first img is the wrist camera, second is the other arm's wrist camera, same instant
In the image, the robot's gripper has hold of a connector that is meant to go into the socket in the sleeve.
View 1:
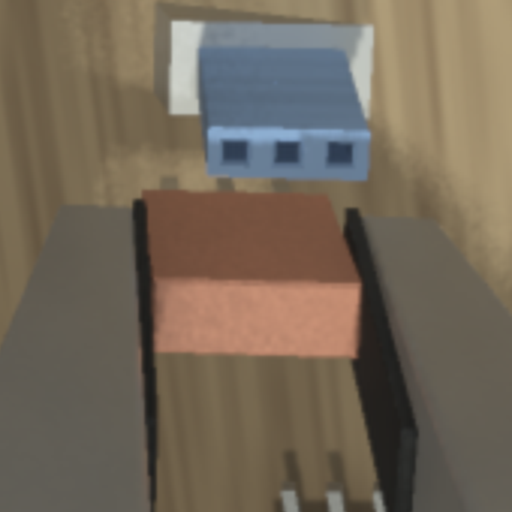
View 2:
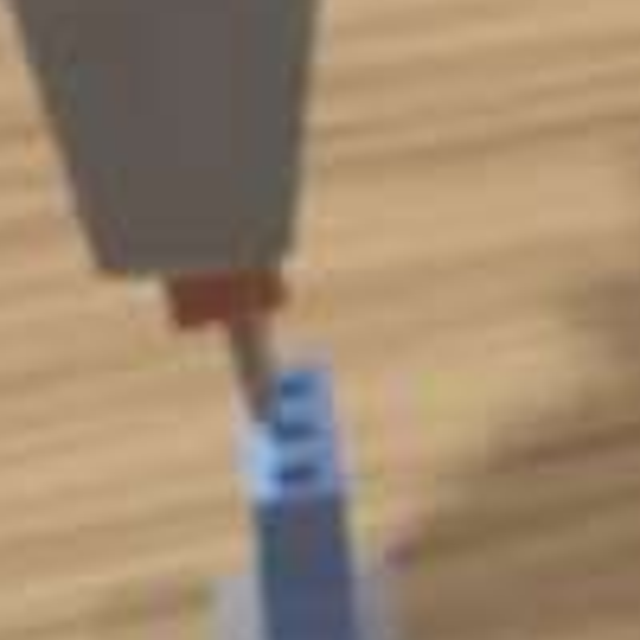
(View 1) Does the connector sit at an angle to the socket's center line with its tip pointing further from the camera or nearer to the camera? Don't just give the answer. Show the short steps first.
If it were straight, the connector would be seen about 34° from end-on
It's seen about 25° from end-on
Its tail end leans 34 - 25 = 9° nearer to the camera, so its tip points further from the camera
=> Further

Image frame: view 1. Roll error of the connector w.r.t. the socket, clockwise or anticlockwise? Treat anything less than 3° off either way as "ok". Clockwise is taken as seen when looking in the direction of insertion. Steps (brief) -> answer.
Across its tip, its midline runs from [160, 183] to [287, 186]
Matched to the socket, that would run from [160, 184] to [287, 186]
So it's rolled about 1° clockwise
=> ok

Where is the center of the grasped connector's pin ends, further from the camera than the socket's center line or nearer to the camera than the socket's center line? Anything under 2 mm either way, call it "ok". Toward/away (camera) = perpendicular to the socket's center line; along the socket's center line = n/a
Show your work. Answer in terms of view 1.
View 1: tip at [223, 185], socket at [287, 153]
View 2: tip at [262, 375], socket at [290, 427]
Let g be the gap along the axis, d the offset away from view 1's camera, and s the offset to the right in view 1
s ≈ -6.5 mm
In view 1 it looks 1.8 mm out along the axis: 0.55 g + 0.84 d + 0.03 s = 1.8
In view 2 it looks 3.1 mm out along the axis: 0.87 g + 0.1 d + 0.49 s = 3.1
Solving: g = 7.5 mm, d = -2.5 mm
=> Nearer

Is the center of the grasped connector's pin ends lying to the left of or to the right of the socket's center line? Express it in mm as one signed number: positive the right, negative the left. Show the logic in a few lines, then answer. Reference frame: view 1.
Tip at [223, 185], socket at [287, 153]
Gap along the axis ≈ 7.5 mm
Pushed straight in, it lands at [217, 139]
Its miss has a component of 66.8 px to the left
Scale that way ≈ 10.33 px/mm
Offset = 66.8 / 10.33 = 6.5 mm
=> -6.5

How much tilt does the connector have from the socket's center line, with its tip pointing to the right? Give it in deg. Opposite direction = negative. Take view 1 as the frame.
-3

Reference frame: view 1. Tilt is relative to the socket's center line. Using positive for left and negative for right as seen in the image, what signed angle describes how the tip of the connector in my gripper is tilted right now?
3°
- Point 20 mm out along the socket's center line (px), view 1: [315, 288]
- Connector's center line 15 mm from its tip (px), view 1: [243, 265]
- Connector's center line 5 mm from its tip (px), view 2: [240, 297]
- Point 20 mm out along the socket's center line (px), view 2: [262, 119]
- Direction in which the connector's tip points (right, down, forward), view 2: [0.17, 0.90, 0.41]
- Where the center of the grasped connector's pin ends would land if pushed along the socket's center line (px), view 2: [273, 490]

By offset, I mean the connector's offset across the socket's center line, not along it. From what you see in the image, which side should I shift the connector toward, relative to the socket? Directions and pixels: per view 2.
The right

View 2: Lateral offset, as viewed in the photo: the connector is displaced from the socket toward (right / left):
Left
